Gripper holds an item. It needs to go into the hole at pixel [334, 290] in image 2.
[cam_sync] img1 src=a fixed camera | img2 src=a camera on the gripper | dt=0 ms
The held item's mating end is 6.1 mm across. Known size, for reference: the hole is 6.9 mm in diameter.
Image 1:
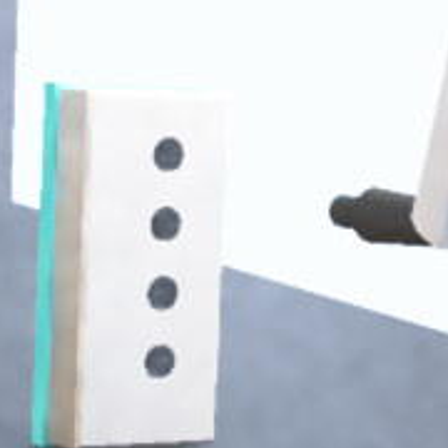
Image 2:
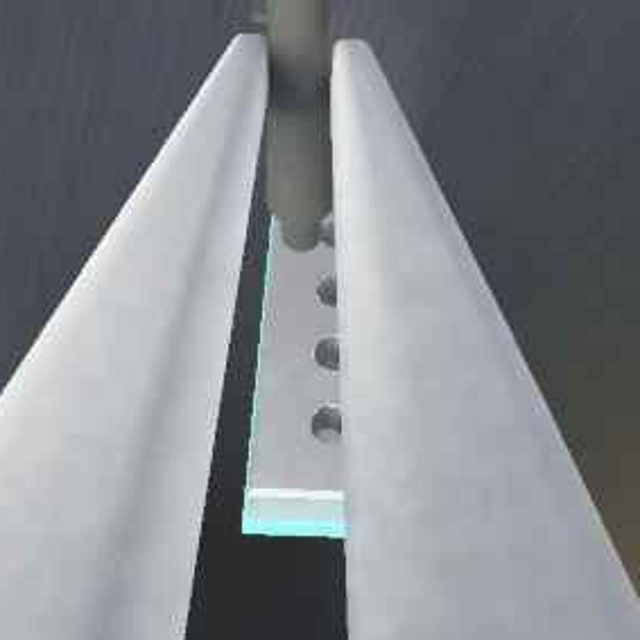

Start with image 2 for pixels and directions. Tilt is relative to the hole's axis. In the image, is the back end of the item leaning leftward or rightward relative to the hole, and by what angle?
Leftward, 2°
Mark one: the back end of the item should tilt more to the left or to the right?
right
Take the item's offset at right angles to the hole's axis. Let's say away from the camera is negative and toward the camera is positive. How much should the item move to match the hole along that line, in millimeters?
-20 mm
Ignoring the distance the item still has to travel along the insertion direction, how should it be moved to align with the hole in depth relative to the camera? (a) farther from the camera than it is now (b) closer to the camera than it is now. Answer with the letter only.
a
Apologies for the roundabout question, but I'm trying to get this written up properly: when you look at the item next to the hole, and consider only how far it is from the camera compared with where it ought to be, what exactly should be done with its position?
Move it farther from the camera
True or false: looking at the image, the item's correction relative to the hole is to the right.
True
